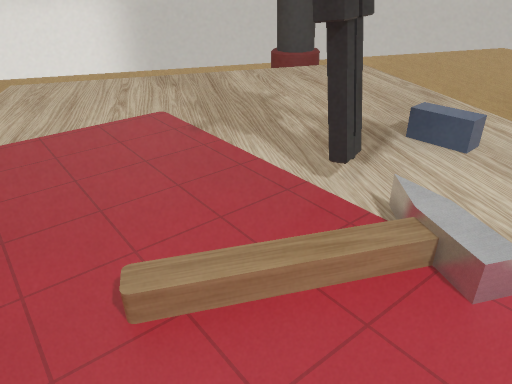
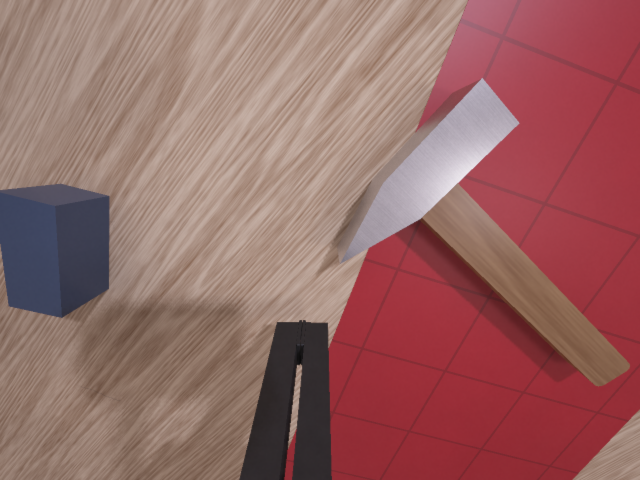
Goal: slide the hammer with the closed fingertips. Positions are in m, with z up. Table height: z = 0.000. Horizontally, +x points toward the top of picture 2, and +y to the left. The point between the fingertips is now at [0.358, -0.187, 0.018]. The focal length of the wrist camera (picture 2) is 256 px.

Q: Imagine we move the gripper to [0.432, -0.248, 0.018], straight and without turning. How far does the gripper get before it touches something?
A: About 0.045 m

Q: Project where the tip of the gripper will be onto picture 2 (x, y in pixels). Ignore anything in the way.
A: [439, 188]

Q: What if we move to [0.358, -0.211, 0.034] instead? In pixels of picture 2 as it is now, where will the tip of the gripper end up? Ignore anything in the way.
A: [352, 351]

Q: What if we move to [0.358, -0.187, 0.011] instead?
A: [304, 321]

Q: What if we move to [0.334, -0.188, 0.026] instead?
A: [304, 377]

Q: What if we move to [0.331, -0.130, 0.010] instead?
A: [210, 358]

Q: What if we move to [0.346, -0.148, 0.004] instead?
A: [241, 331]

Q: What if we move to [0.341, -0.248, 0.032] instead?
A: [423, 377]
